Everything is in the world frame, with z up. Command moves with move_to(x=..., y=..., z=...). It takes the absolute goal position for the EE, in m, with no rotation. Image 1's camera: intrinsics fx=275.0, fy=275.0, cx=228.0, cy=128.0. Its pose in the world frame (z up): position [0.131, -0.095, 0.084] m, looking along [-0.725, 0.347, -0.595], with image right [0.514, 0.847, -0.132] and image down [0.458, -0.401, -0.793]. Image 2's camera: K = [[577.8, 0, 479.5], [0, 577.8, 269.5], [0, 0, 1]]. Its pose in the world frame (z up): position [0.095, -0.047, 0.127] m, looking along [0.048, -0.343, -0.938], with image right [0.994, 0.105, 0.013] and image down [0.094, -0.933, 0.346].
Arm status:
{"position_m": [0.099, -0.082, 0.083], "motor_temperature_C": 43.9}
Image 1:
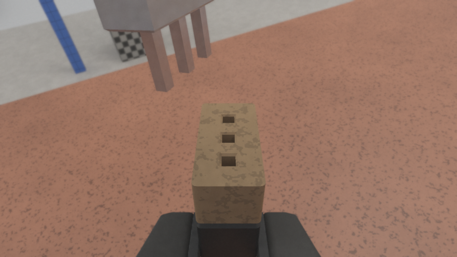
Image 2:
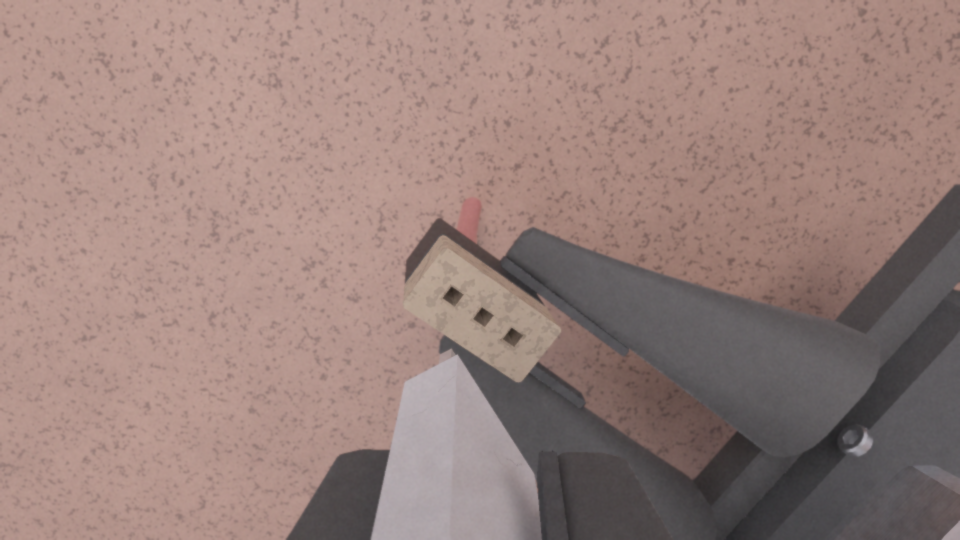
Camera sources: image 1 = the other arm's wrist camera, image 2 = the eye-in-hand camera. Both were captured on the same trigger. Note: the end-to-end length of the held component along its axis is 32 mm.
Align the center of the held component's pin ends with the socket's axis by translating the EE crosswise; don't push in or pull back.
move_to(x=0.101, y=-0.077, z=0.082)
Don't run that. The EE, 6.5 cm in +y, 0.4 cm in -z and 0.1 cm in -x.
move_to(x=0.098, y=-0.017, z=0.079)
